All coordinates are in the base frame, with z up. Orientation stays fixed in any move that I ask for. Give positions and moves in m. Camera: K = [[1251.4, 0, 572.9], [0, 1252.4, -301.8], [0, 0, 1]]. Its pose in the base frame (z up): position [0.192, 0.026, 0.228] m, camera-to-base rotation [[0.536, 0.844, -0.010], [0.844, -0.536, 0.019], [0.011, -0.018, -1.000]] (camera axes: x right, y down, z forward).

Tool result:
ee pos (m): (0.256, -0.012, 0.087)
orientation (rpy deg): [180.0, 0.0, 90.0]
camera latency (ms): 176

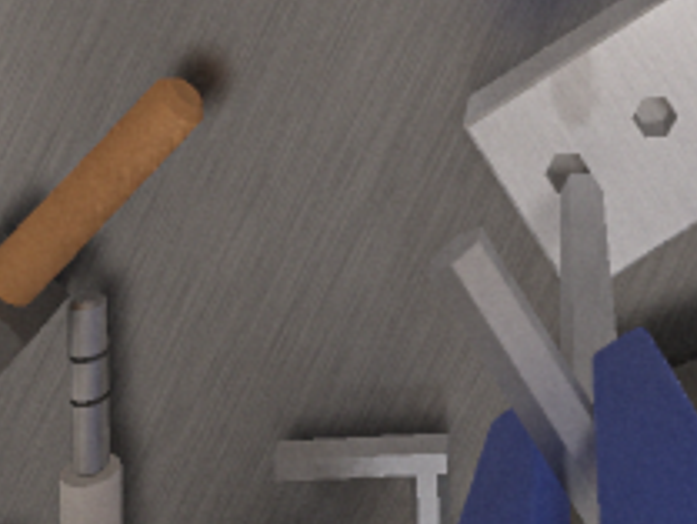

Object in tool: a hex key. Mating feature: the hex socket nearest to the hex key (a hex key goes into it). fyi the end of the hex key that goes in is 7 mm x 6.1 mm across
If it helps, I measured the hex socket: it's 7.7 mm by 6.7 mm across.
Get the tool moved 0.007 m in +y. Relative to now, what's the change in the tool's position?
(0.000, 0.007, 0.000)
